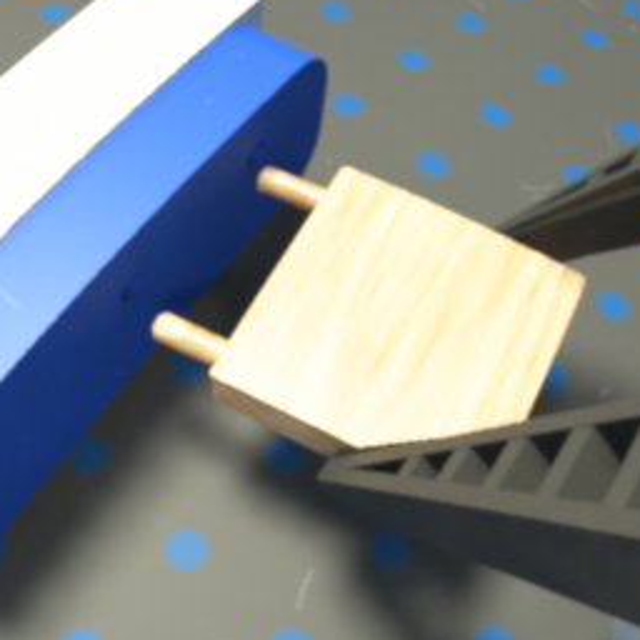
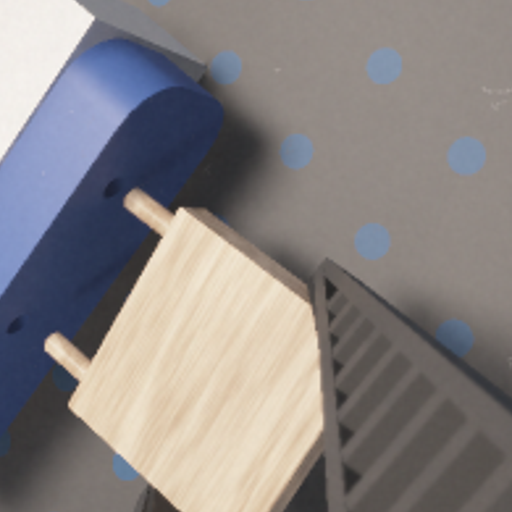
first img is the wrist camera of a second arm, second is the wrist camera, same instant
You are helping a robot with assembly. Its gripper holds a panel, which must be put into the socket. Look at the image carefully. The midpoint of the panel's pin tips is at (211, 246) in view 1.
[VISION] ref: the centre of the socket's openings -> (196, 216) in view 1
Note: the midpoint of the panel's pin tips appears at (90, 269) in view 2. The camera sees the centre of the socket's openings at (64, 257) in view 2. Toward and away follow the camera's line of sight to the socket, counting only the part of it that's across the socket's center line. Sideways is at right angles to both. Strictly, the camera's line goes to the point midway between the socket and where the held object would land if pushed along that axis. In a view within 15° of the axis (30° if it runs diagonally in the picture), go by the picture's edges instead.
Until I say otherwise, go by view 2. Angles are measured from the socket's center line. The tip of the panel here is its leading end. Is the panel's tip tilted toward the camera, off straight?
No.

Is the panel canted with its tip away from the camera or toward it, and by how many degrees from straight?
Tip away from the camera, 4°

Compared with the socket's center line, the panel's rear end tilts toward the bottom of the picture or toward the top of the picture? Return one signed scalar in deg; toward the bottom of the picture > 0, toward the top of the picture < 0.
-4

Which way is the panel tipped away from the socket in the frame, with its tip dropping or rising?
dropping

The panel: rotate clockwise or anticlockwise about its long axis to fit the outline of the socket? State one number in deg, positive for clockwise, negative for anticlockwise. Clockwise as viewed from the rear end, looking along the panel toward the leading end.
3

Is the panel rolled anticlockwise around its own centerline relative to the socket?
yes

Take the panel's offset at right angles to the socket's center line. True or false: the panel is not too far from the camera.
False

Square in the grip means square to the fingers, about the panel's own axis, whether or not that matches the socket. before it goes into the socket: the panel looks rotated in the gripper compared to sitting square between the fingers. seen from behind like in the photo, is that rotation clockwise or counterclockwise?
counterclockwise
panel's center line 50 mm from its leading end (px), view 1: (495, 379)
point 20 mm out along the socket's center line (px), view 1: (302, 276)
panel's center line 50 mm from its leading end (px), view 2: (284, 432)
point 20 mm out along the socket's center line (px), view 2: (134, 327)
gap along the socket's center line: 3.2 mm
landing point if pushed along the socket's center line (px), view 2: (79, 259)
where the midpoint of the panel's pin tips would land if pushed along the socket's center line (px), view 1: (195, 237)
